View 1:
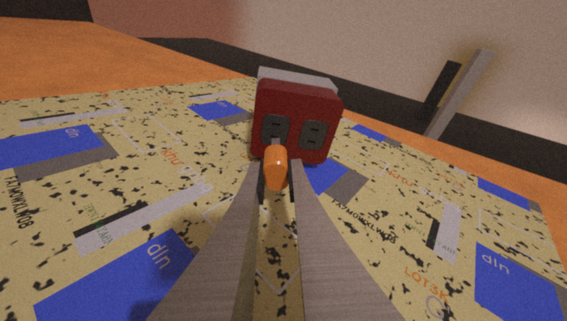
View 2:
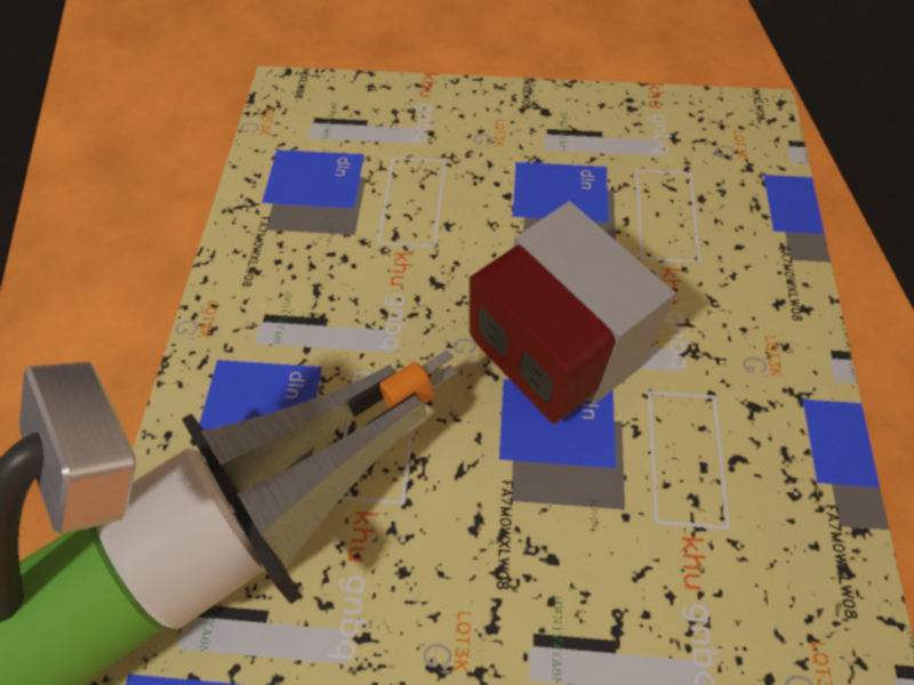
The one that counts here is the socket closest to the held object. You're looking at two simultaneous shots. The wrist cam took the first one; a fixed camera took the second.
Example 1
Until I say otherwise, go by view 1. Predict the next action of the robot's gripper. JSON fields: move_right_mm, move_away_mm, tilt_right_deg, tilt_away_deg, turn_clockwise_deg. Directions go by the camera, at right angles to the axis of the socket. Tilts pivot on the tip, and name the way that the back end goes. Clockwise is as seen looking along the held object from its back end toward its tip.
{"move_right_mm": -0.9, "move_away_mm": 1.5, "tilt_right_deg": 2, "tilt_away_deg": 1, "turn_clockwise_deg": 15}
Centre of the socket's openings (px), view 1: (274, 130)
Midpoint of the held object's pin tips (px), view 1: (276, 145)
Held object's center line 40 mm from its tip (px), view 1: (276, 176)
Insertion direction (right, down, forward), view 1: [-0.05, -0.58, 0.82]
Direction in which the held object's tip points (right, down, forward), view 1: [-0.02, -0.56, 0.83]
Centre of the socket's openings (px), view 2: (492, 332)
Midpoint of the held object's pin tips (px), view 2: (452, 361)
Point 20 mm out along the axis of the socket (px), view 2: (464, 352)
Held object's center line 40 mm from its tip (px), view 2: (391, 400)
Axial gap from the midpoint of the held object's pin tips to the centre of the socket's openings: 29 mm
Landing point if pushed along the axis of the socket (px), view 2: (493, 331)
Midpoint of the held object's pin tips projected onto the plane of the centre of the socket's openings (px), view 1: (275, 129)
